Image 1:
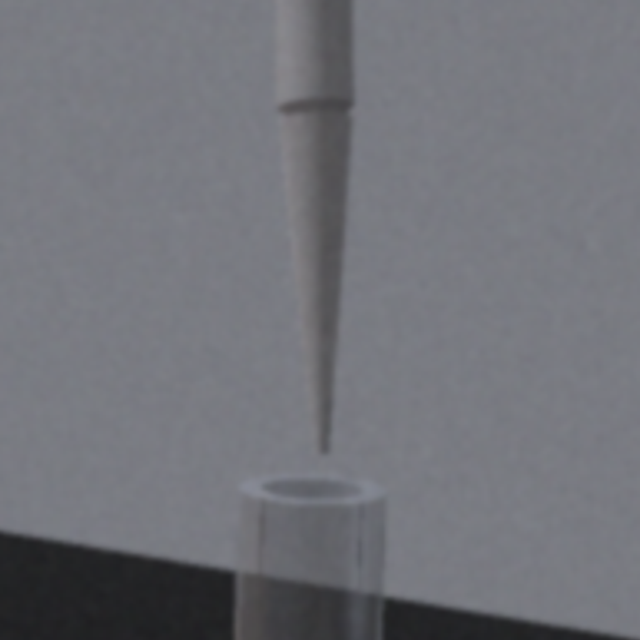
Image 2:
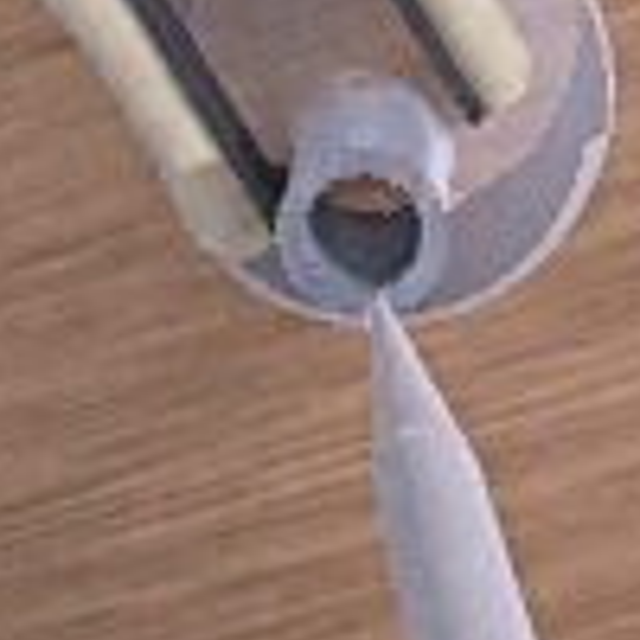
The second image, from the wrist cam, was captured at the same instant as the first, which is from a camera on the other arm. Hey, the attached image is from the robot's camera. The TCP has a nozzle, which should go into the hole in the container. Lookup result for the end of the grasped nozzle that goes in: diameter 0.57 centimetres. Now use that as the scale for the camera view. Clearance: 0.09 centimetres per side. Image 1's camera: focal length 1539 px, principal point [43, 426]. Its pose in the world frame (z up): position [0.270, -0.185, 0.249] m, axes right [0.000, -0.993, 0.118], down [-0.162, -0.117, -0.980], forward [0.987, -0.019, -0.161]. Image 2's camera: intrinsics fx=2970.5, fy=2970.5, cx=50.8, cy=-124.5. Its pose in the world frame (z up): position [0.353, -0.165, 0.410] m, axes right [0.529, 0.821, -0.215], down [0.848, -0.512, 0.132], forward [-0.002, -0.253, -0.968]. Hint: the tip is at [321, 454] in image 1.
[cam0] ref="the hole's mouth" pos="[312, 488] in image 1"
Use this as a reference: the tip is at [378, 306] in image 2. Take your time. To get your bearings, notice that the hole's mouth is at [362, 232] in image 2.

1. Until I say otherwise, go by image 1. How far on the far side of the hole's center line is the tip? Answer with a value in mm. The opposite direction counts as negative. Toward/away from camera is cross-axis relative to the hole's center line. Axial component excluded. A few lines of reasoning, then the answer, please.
Tip at [321, 454], hole at [312, 488]
Gap along the axis ≈ 1.8 mm
Pushed straight in, it lands at [321, 477]
Its miss has a component of 11.8 px further from the camera
Scale that way ≈ 2.69 px/mm
Offset = 11.8 / 2.69 = 4.4 mm
Answer: 4.4

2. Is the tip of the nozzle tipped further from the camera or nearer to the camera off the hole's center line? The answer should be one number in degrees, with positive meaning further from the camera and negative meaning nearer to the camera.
-10

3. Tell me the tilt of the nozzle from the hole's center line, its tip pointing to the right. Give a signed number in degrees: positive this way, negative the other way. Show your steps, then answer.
Tip at [321, 454]
30 mm back along its center line: [315, 66]
If it were straight, that would be at [334, 54]
The difference has a component of 18.9 px to the left
At about 13.48 px/mm, that's 18.9 / 13.48 = 1.4 mm
Its tail end leans asin(1.4 / 30) = 3° that way, so its tip points to the right
Answer: 3
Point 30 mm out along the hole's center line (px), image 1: [324, 76]
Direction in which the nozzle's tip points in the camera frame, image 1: [0.01, 1.00, -0.01]
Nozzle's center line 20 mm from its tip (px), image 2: [412, 432]
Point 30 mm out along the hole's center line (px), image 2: [352, 335]
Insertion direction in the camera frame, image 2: [0.12, -0.06, 0.99]
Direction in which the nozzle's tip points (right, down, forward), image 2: [0.01, -0.21, 0.98]
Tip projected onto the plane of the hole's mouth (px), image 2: [378, 300]

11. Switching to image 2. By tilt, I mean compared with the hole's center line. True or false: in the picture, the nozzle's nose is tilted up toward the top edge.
True

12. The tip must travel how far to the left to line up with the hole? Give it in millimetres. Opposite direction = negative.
1.0

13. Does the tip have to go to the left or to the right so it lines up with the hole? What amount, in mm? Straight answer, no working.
1.0 mm left
